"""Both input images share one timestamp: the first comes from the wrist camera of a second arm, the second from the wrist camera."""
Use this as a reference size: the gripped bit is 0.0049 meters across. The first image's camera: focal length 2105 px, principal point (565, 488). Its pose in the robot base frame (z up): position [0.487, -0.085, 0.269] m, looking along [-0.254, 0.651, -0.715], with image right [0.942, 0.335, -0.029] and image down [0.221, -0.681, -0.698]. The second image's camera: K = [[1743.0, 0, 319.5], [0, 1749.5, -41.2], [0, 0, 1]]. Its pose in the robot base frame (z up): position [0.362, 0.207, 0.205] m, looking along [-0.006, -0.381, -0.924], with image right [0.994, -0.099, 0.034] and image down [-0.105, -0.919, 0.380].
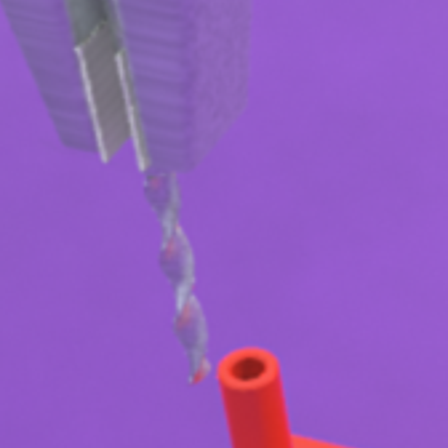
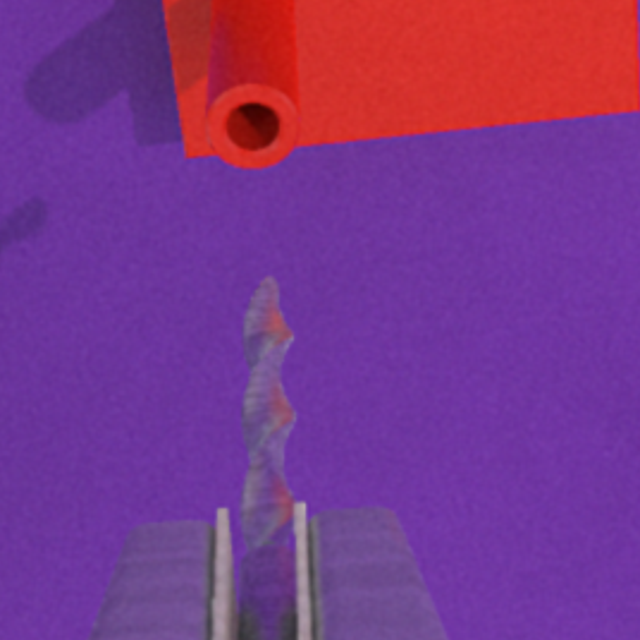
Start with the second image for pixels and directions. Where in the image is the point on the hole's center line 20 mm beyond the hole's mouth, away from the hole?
(252, 233)
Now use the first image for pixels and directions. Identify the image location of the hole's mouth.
(247, 367)
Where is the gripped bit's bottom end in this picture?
(199, 374)
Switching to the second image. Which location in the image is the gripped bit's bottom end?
(267, 297)
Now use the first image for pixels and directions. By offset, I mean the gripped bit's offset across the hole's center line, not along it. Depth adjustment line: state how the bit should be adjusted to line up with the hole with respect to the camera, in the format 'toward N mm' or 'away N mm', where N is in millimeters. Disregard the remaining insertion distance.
away 11.2 mm
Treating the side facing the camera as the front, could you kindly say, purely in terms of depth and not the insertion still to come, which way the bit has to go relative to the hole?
Toward the back
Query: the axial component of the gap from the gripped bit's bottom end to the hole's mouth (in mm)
10.1 mm
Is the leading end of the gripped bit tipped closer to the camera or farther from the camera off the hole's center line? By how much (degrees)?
0°
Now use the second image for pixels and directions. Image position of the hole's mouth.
(252, 129)
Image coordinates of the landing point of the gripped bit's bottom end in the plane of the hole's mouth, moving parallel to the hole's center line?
(267, 243)
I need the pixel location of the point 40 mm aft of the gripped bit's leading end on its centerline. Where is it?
(270, 584)
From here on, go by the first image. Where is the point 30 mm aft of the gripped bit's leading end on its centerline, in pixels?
(166, 214)
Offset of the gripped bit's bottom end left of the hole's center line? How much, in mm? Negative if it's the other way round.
7.4
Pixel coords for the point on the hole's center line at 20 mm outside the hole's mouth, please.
(229, 268)
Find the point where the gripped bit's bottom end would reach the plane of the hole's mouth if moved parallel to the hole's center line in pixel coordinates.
(209, 423)
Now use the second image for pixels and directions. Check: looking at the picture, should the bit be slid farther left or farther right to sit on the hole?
Farther left
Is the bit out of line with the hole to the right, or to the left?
right
